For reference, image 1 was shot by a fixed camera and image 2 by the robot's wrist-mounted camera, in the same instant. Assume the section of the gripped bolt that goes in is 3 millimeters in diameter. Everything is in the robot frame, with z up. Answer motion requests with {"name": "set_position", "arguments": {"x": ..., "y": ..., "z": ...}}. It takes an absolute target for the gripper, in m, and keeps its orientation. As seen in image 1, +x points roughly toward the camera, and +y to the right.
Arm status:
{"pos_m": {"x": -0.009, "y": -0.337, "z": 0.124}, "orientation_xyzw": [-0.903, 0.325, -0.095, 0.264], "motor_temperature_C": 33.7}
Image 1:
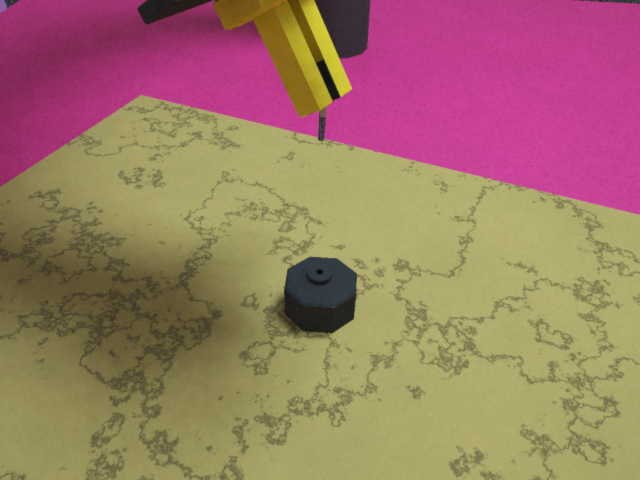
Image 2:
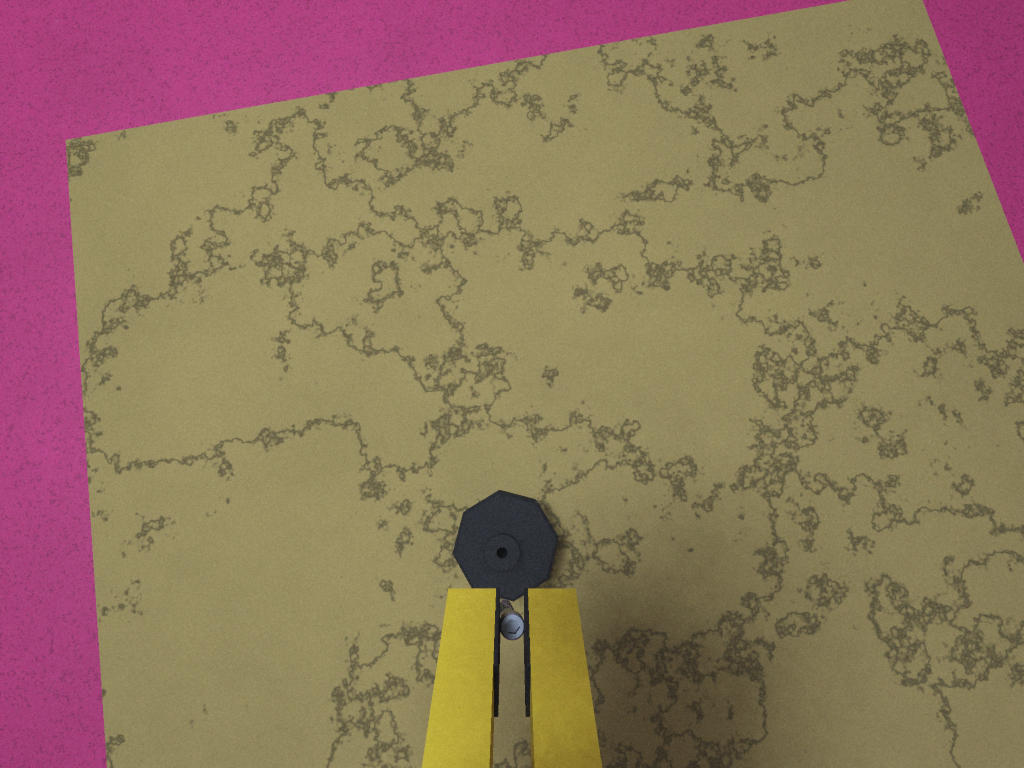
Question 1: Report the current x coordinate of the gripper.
-0.009 m
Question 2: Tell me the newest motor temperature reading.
33.7 C
